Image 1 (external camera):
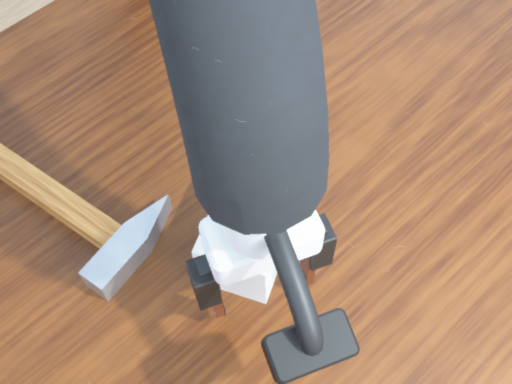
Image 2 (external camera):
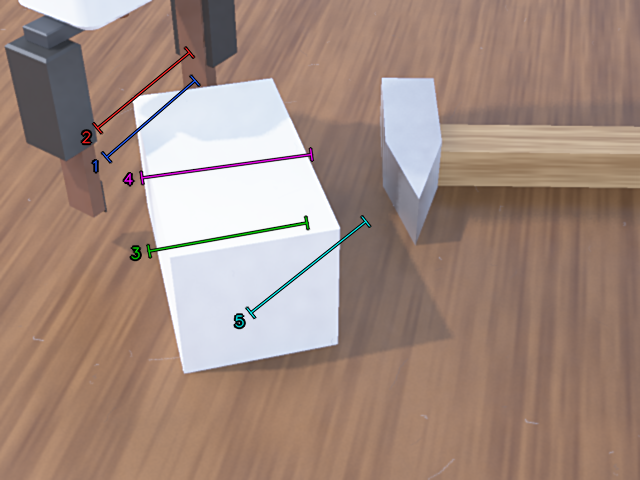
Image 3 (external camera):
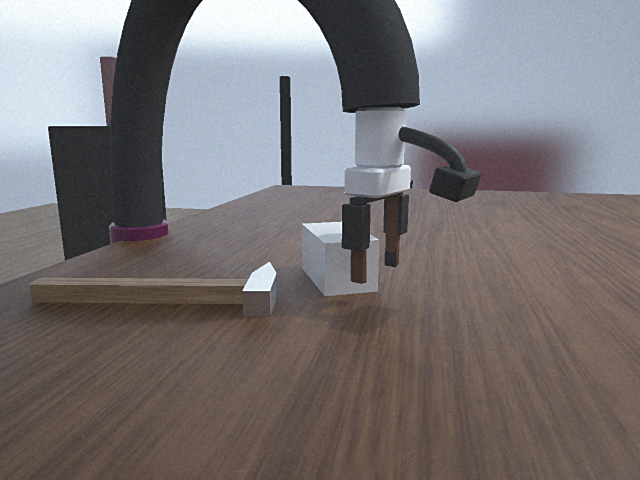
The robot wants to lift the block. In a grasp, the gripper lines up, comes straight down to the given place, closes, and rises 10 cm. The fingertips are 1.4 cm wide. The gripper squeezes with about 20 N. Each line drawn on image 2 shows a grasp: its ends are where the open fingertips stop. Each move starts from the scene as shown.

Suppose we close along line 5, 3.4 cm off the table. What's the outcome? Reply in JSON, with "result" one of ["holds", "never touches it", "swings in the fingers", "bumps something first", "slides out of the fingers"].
{"result": "slides out of the fingers"}

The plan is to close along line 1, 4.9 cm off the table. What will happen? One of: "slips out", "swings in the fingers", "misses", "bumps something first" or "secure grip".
slips out

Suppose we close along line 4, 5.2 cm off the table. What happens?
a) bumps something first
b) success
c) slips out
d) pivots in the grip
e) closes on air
b

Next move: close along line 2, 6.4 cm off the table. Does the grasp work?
No
